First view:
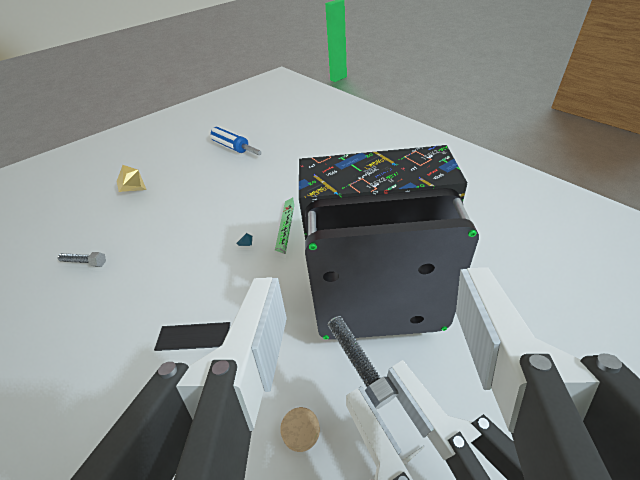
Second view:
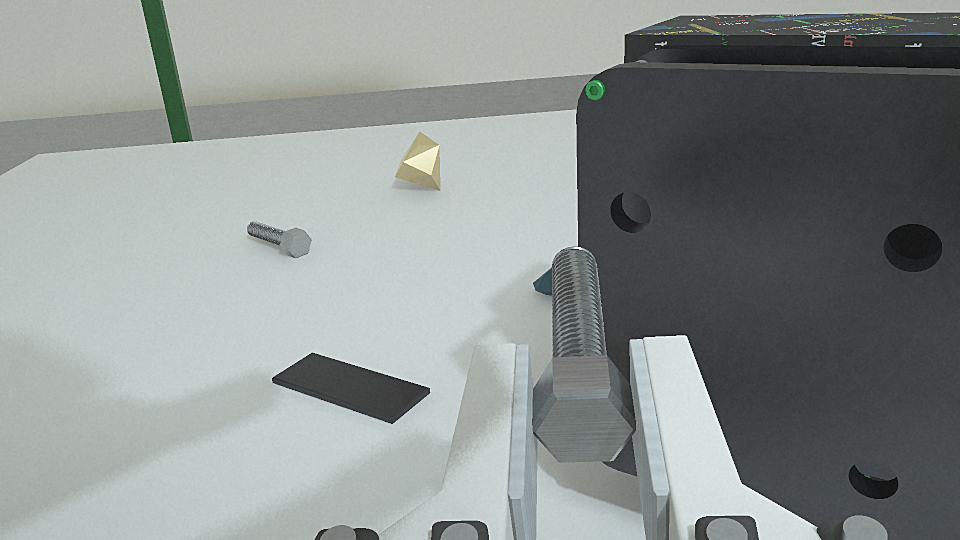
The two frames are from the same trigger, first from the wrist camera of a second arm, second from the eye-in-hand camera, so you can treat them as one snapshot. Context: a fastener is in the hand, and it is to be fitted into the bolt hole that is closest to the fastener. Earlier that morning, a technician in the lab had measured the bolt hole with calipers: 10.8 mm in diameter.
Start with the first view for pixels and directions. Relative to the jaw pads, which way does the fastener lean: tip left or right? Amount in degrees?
0 degrees
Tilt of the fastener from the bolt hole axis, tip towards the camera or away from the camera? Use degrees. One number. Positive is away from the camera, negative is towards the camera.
-8
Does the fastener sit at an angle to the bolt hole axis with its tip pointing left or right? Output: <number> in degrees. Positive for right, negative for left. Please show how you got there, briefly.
Tip at (334, 320)
50 mm back along its center line: (383, 397)
If it were straight, that would be at (340, 406)
The difference has a component of 44.2 px right
At about 1.95 px/mm, that's 44.2 / 1.95 = 22.7 mm
Its tail end leans asin(22.7 / 50) = 27° that way, so its tip points left
So: -27
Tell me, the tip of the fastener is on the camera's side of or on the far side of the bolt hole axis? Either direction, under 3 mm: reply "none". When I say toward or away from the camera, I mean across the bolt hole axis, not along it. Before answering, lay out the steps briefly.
The first view: tip at (334, 320), bolt hole at (331, 276)
The second view: tip at (574, 264), bolt hole at (630, 212)
Let g be the gap along the axis, d the offset away from the first view's camera, and s the offset to the right in the first view
s ≈ 0.1 mm
In the first view it looks 26.4 mm out along the axis: 0.77 g + 0.63 d = 26.4
In the second view it looks 1.1 mm across the axis (down is positive): 0.71 d + 0.71 s = 1.1
Solving: g = 33.1 mm, d = 1.4 mm
So: none
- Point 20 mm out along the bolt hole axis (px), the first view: (332, 301)
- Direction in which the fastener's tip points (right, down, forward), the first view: [-0.49, -0.68, 0.55]
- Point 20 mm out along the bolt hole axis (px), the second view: (597, 239)
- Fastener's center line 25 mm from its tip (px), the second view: (578, 331)
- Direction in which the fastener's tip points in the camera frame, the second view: [0.07, -0.52, 0.85]
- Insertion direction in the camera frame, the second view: [0.53, -0.37, 0.77]
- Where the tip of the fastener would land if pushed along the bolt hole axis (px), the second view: (630, 217)
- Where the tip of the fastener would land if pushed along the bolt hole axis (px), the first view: (331, 278)
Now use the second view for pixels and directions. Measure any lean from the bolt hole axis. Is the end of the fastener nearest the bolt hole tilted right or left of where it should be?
left
